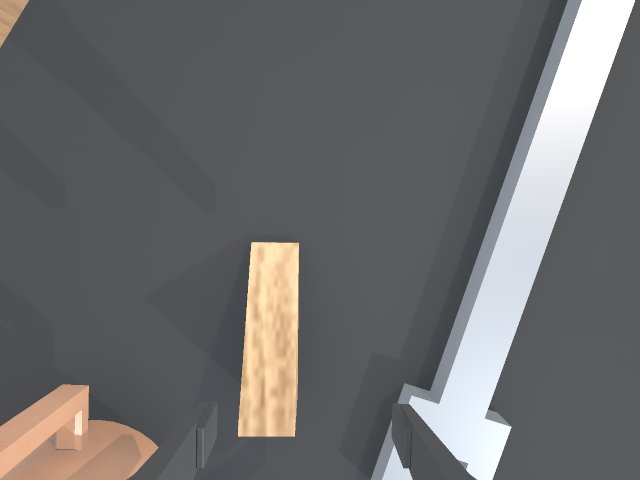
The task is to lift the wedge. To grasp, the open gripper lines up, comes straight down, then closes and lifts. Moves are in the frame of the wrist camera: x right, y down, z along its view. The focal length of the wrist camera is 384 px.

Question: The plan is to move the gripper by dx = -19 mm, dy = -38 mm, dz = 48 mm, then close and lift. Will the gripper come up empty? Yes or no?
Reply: No

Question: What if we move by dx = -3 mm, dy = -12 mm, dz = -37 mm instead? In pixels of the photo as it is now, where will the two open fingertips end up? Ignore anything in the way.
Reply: (170, 438) and (407, 439)
